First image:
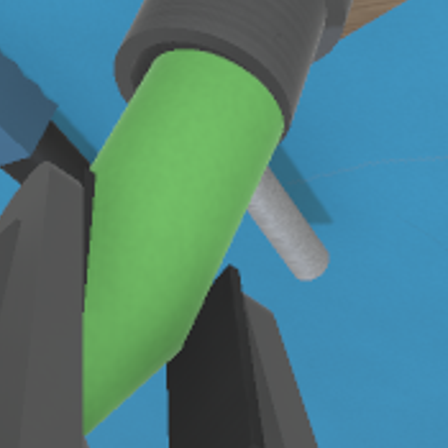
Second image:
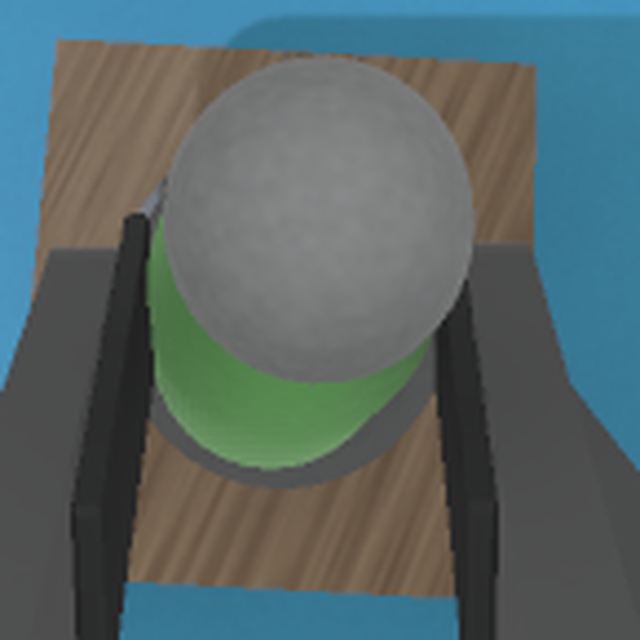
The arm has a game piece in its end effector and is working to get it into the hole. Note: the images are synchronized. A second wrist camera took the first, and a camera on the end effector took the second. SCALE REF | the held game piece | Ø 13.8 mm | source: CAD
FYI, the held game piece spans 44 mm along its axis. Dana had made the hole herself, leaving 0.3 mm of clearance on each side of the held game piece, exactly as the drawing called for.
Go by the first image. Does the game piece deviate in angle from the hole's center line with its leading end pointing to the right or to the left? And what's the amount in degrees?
Right, 4.8°
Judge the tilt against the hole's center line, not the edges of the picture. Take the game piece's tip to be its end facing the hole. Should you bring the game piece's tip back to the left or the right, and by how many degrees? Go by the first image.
The left, 4.8°
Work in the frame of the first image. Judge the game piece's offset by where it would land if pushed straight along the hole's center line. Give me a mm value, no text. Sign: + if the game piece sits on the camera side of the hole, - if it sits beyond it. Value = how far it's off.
2.0
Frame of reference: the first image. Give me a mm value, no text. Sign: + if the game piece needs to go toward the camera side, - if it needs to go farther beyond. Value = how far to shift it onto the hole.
-2.0
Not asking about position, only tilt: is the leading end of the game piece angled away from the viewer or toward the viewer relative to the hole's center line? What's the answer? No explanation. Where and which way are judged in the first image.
Toward
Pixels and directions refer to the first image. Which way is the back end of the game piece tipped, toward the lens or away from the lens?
Away from the lens
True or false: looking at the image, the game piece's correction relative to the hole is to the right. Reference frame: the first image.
False
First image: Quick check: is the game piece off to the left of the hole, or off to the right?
It's off to the right.
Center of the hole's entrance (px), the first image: x=200, y=95
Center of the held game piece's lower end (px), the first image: x=217, y=97
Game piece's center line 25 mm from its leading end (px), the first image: x=92, y=331
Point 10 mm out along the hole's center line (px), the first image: x=165, y=177
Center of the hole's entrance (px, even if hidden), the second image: x=285, y=292
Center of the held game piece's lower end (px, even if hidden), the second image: x=271, y=336
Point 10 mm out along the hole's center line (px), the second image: x=286, y=285
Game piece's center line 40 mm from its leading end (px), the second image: x=323, y=205
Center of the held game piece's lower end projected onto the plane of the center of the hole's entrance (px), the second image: x=271, y=337
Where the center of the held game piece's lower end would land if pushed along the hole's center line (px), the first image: x=220, y=90
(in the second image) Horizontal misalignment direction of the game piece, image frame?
left
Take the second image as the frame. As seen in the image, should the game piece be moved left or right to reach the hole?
Right
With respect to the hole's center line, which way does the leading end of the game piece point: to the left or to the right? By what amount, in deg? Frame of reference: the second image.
Left, 2.9°
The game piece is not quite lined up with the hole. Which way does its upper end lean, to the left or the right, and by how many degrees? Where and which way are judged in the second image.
To the right, 2.9°
